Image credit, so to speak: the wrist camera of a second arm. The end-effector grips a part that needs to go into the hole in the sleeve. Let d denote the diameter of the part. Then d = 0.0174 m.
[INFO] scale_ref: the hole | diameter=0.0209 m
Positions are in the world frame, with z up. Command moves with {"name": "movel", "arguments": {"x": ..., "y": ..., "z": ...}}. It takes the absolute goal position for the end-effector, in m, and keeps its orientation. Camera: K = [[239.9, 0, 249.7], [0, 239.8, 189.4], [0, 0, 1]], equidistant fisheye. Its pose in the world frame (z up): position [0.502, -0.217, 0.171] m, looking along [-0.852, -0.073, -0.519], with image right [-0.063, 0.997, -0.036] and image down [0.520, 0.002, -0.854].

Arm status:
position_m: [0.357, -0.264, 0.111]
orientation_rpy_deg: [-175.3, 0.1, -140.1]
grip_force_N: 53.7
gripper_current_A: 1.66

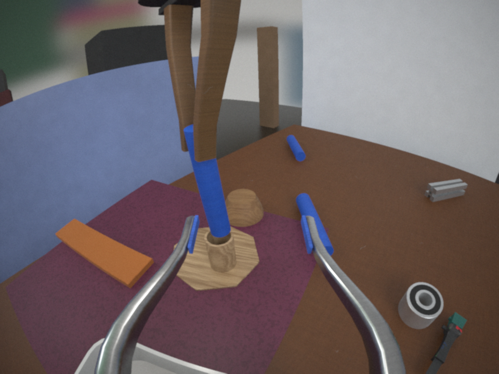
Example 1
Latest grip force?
53.7 N
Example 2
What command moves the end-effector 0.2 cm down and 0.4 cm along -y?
{"name": "movel", "arguments": {"x": 0.357, "y": -0.268, "z": 0.109}}
